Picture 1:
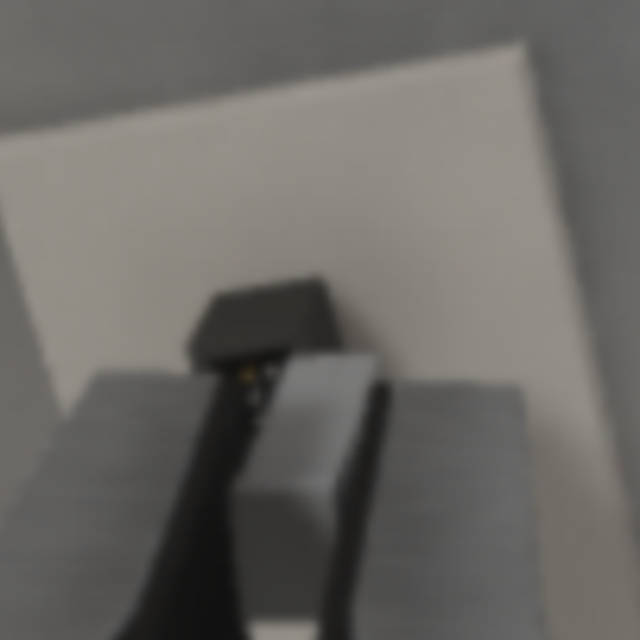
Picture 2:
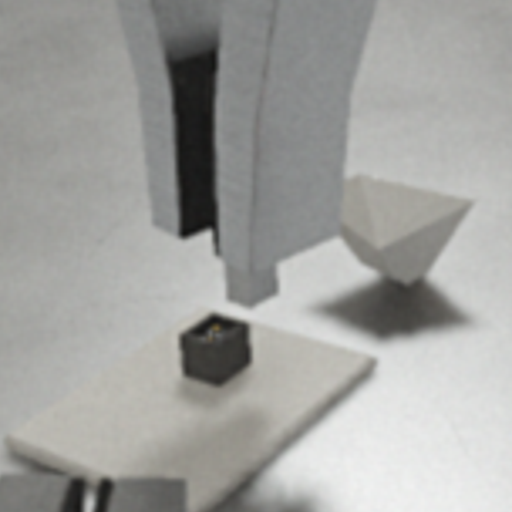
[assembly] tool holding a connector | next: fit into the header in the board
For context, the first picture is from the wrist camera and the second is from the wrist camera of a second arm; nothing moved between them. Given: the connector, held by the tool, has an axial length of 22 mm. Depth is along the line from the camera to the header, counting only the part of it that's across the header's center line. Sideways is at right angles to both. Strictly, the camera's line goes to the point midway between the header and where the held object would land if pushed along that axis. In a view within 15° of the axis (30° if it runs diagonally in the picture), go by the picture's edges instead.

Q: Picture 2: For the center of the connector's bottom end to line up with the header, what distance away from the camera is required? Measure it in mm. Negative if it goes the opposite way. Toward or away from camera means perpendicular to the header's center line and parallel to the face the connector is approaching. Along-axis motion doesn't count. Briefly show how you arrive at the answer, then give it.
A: Picture 2: tip at (252, 298), header at (214, 327)
Picture 1: tip at (340, 404), header at (261, 402)
Let g be the gap along the axis, d the offset away from picture 2's camera, and s the offset to the right in picture 2
s ≈ 8.1 mm
In picture 2 it looks 5.2 mm out along the axis: 0.88 g + 0.47 d - 0.01 s = 5.2
In picture 1 it looks 5.5 mm across the axis (right is positive): -0.96 d + 0.29 s = 5.5
Solving: g = 7.8 mm, d = -3.3 mm
So: 3.3

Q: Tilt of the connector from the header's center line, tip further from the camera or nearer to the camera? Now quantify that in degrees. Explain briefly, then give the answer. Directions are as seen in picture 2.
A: If it were straight, the connector would be seen about 63° from end-on
It's seen about 63° from end-on
Its rear end leans 63 - 63 = 0°
So: 0 degrees

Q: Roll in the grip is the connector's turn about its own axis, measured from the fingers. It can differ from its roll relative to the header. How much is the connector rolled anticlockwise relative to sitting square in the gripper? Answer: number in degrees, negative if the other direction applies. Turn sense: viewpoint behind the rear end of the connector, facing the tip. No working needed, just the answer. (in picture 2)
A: 5

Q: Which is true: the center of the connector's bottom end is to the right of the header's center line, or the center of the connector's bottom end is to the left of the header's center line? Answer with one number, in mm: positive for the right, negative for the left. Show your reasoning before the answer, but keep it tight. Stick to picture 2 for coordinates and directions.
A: Tip at (252, 298), header at (214, 327)
Gap along the axis ≈ 7.7 mm
Pushed straight in, it lands at (254, 332)
Its miss has a component of 40.1 px to the right
Scale that way ≈ 4.95 px/mm
Offset = 40.1 / 4.95 = 8.1 mm
So: 8.1
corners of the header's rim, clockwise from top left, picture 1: (206, 359), (289, 345), (316, 444), (234, 457)
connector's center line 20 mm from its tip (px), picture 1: (292, 543)
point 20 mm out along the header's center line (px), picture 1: (206, 531)
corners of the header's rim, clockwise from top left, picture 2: (187, 332), (213, 314), (240, 322), (214, 341)
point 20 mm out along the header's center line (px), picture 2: (207, 237)
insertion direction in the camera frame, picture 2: [0.08, 0.87, 0.49]
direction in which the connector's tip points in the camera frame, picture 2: [0.08, 0.87, 0.49]
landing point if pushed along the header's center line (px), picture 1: (356, 359)

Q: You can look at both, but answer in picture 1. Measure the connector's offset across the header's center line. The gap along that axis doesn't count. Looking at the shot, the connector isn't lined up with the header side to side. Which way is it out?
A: Right

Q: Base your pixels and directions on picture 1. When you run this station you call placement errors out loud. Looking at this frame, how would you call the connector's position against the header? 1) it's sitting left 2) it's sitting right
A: 2
